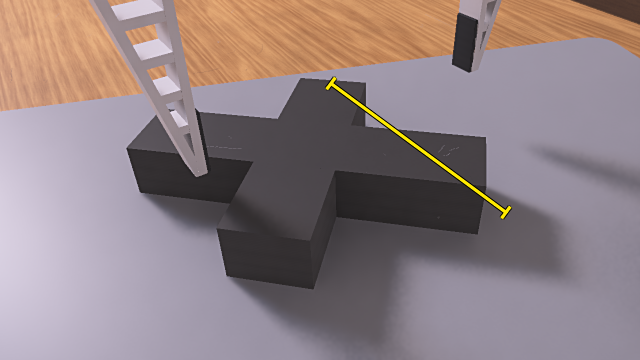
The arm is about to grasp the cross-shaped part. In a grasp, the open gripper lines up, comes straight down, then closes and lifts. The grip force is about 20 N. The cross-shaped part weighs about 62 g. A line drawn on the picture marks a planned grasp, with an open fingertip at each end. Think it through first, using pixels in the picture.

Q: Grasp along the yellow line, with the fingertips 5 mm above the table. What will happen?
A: Open fingertips: (330, 83) and (505, 212)
Way in: clear.
The fingers overlap it by 13 mm from their tips.
They meet a corner or a slope.
That's too steep for friction to hold.
Answer: It slips out as the fingers close.
